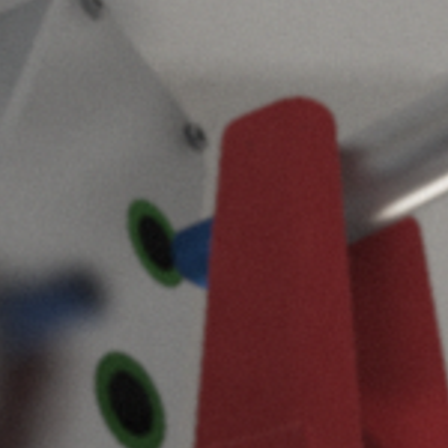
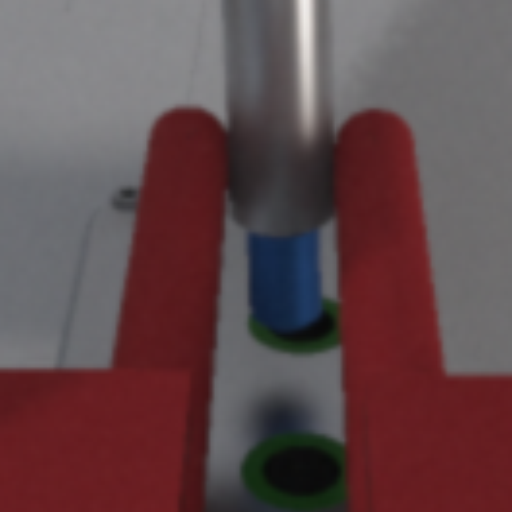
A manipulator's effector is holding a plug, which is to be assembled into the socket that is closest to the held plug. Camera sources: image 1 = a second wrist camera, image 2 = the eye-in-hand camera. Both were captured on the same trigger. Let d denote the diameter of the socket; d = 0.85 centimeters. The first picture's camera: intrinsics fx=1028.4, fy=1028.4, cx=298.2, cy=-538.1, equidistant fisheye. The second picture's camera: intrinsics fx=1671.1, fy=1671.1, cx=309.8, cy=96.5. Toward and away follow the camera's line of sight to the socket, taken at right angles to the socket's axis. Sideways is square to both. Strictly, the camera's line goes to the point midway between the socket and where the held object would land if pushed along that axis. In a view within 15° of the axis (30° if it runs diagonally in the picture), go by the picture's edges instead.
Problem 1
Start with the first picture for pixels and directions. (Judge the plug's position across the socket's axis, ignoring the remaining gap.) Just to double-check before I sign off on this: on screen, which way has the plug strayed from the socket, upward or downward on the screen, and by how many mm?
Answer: Downward, 4 mm
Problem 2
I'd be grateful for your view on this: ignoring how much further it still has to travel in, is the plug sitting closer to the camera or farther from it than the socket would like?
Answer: closer
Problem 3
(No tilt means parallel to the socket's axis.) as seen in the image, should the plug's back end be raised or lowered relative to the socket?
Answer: it should be lowered.
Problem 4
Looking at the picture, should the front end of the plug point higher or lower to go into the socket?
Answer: higher
